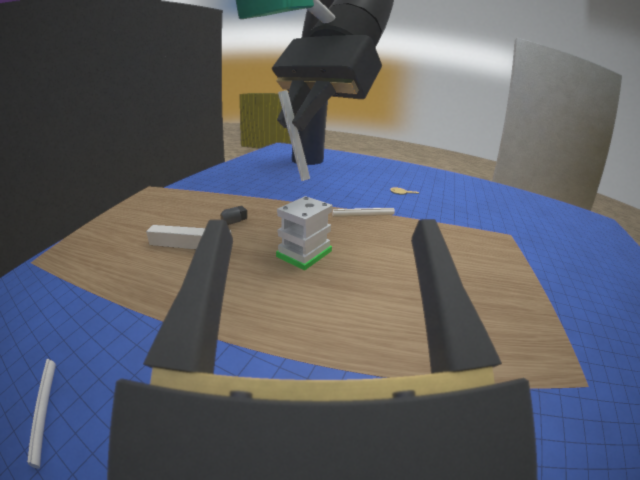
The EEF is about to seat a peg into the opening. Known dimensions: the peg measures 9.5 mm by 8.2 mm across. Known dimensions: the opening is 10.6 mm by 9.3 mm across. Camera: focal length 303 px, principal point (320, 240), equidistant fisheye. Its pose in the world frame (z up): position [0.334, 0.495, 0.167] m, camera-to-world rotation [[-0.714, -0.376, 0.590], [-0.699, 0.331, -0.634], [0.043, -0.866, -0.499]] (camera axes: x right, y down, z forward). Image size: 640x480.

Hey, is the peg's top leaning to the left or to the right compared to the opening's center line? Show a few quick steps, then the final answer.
Tip at (306, 179)
50 mm back along its center line: (292, 127)
If it were straight, that would be at (307, 125)
The difference has a component of 15.7 px to the left
At about 1.13 px/mm, that's 15.7 / 1.13 = 13.9 mm
Its top leans asin(13.9 / 50) = 16° that way, so its tip points to the right
Final answer: left
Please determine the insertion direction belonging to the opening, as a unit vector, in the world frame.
[0.00, 0.00, -1.00]
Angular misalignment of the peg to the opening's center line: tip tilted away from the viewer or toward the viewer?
toward
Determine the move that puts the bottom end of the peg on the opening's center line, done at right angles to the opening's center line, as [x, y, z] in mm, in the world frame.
[-3.7, -2.2, 0.0]
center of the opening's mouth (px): (309, 205)
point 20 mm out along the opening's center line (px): (310, 185)
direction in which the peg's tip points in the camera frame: [0.24, 0.93, 0.27]
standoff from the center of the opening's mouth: 25.2 mm
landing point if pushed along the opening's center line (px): (305, 204)
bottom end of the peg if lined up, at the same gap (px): (310, 180)
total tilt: 21 degrees
